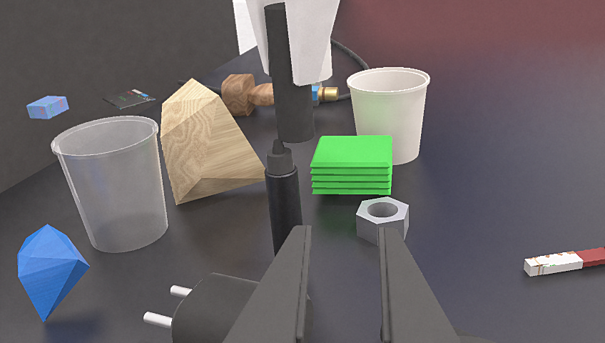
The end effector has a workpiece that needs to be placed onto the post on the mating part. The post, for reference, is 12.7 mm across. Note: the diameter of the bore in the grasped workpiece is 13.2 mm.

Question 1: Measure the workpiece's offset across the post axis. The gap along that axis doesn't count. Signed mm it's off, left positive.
-8.7 mm
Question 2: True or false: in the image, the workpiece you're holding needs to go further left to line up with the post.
True
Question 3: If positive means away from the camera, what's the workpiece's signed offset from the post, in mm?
+2.7 mm
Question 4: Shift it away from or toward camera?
Toward
